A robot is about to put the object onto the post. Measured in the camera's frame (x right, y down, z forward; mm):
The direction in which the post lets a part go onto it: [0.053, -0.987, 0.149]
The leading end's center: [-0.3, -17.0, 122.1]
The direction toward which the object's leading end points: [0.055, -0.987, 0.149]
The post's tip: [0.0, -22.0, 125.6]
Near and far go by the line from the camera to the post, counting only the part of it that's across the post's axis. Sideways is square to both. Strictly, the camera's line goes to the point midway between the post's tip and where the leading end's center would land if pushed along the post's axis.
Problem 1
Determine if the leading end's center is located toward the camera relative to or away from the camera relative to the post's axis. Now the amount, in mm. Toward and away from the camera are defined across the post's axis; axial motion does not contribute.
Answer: Toward, 2.8 mm
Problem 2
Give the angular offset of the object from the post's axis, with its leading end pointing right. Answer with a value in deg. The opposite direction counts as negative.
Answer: 0
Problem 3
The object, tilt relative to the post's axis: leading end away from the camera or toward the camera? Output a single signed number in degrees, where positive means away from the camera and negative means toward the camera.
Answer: 0
